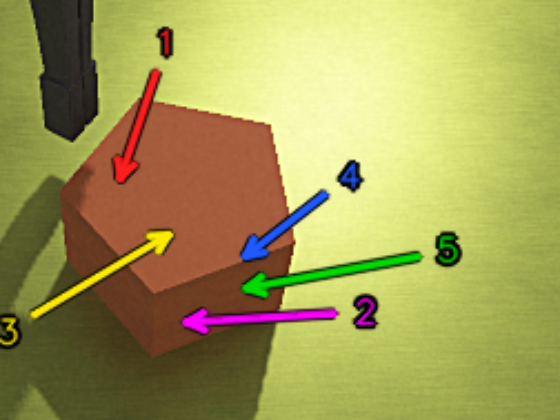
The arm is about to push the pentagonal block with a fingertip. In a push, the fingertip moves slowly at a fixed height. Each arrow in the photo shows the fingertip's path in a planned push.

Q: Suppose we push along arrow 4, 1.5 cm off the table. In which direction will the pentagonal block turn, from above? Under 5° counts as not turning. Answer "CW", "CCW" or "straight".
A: CW
